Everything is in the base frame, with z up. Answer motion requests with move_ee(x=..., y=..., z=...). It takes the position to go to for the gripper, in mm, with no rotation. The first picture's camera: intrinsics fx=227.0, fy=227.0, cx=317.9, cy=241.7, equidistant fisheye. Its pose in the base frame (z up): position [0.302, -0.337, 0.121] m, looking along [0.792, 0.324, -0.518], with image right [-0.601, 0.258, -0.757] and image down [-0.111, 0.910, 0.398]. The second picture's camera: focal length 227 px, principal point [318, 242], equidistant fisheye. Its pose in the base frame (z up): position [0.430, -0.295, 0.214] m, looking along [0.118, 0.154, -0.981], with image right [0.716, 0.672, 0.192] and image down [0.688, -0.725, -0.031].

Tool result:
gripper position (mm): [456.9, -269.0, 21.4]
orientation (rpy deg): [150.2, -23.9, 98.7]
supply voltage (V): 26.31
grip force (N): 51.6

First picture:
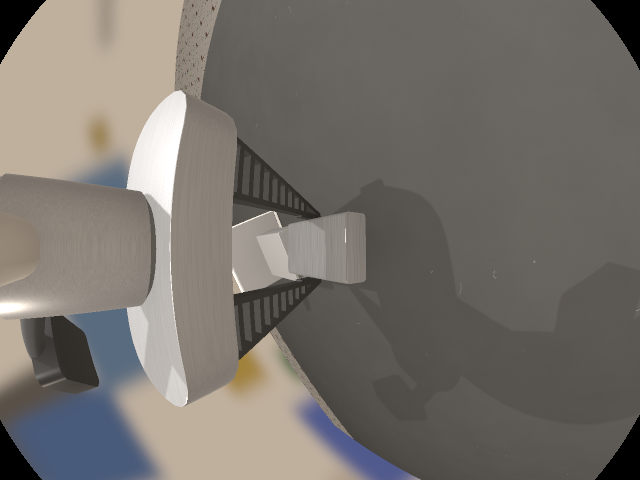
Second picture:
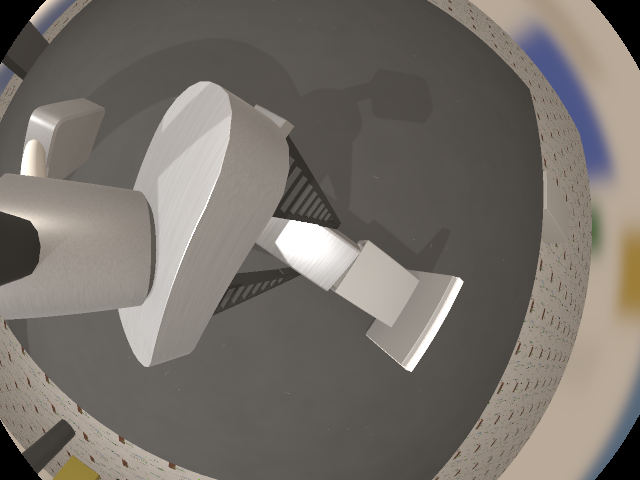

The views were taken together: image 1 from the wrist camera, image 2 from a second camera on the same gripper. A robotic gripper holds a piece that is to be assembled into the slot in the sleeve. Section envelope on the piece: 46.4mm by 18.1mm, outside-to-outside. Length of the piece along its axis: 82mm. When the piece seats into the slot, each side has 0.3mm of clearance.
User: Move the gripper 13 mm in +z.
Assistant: move_ee(x=456.9, y=-269.0, z=34.4)
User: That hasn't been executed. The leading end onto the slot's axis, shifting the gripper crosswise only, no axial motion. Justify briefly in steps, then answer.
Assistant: Now at [456.9, -269.0, 21.4]
Move by [-0.8, 5.3, -0.9]
x: 456.9 - 0.8 = 456.1
y: -269.0 + 5.3 = -263.7
z: 21.4 - 0.9 = 20.5
So: move_ee(x=456.1, y=-263.7, z=20.5)
